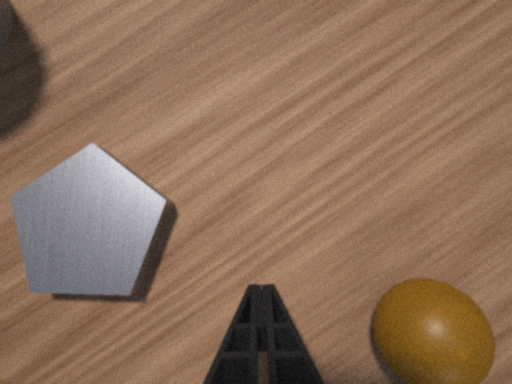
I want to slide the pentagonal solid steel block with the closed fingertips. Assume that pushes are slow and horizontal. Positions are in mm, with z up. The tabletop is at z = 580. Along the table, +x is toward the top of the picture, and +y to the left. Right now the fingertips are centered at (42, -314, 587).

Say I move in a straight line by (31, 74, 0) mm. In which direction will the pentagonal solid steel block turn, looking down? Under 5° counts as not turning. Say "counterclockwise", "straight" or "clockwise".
straight
